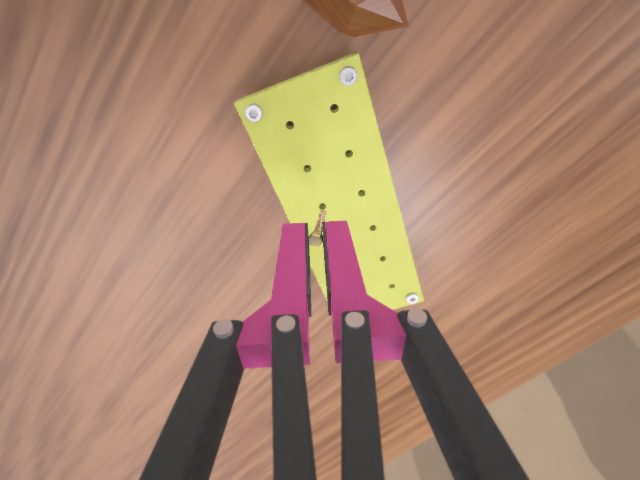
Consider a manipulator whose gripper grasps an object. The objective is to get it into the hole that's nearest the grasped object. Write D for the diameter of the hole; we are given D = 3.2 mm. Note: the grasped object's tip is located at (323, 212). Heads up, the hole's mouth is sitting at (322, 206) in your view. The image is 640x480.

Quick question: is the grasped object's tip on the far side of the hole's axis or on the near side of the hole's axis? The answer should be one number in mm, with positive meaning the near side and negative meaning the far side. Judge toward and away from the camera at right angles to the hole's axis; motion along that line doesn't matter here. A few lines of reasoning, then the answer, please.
Tip at (323, 212), hole at (322, 206)
Gap along the axis ≈ 12.1 mm
Pushed straight in, it lands at (322, 198)
Its miss has a component of 7.6 px to the near side
Scale that way ≈ 2.12 px/mm
Offset = 7.6 / 2.12 = 3.6 mm
Answer: 3.6
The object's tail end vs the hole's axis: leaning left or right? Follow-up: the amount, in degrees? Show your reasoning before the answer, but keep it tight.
Tip at (323, 212)
20 mm back along its center line: (315, 240)
If it were straight, that would be at (326, 240)
The difference has a component of 10.9 px left
At about 2.91 px/mm, that's 10.9 / 2.91 = 3.7 mm
Its tail end leans asin(3.7 / 20) = 11° that way, so its tip points right
Answer: 11° left
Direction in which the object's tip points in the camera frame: [0.15, -0.54, 0.83]
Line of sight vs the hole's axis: 28°
